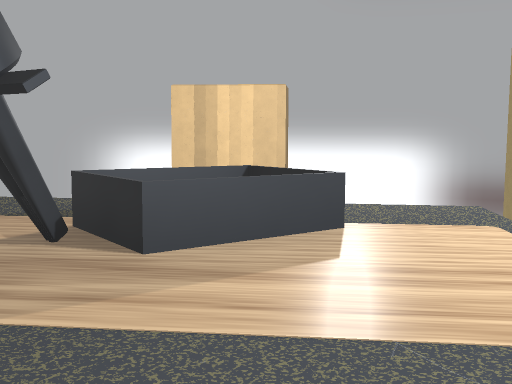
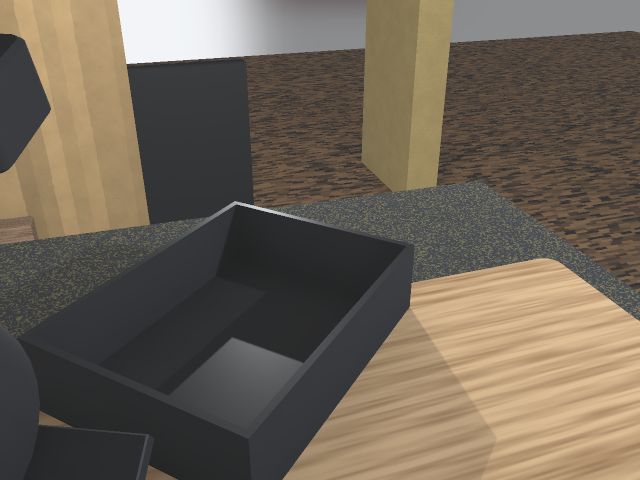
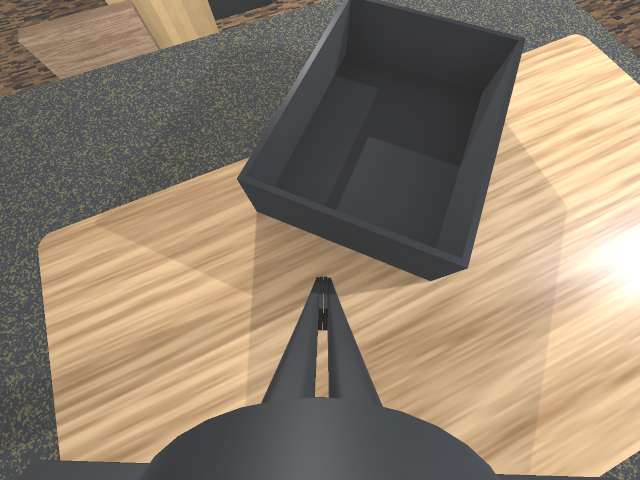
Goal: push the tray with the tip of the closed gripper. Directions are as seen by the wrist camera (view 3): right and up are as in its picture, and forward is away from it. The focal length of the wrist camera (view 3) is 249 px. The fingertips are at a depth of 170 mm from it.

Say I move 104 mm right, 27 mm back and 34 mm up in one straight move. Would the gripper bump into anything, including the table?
Yes

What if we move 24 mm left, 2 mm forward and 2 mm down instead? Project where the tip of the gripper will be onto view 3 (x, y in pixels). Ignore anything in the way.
(288, 288)
